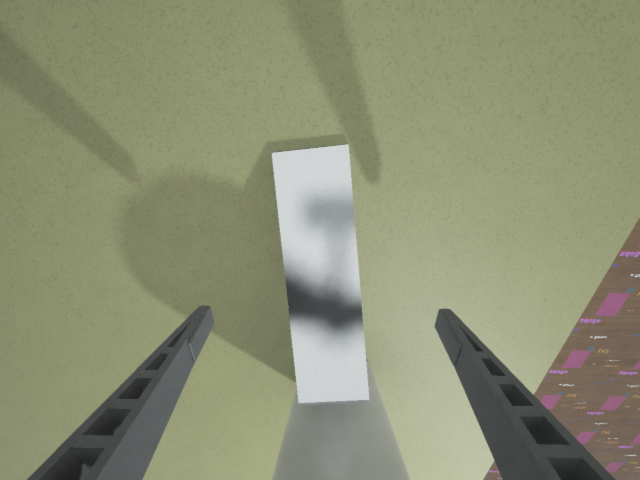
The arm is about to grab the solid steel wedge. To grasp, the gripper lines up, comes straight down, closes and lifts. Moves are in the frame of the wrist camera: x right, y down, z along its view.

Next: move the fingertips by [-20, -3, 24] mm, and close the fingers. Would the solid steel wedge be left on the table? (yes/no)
no
